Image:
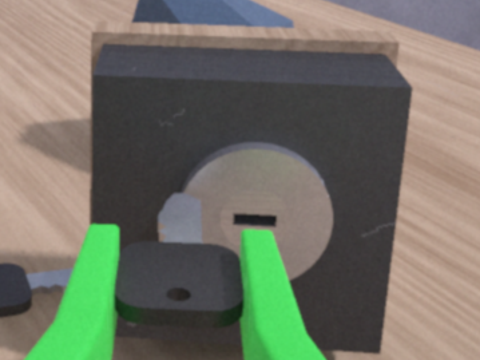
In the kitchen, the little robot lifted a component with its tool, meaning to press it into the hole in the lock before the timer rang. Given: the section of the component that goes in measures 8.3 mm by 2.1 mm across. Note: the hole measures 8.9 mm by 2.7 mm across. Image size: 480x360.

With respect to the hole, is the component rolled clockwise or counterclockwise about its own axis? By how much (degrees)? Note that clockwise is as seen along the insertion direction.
counterclockwise, 1.5 deg
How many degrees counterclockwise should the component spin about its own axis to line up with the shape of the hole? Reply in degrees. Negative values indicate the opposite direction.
-1.5
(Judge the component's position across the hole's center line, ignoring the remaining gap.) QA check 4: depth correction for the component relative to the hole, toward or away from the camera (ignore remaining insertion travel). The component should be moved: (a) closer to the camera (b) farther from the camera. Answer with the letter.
b
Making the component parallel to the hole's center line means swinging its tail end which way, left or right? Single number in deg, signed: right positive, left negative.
0.2
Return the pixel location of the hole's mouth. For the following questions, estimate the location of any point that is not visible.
(254, 220)
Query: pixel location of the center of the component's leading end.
(179, 198)
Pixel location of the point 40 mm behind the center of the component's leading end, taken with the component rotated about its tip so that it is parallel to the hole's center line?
(179, 310)
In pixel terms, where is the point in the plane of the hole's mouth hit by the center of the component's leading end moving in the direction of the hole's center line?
(179, 190)
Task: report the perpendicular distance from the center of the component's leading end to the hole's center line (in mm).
16.9 mm
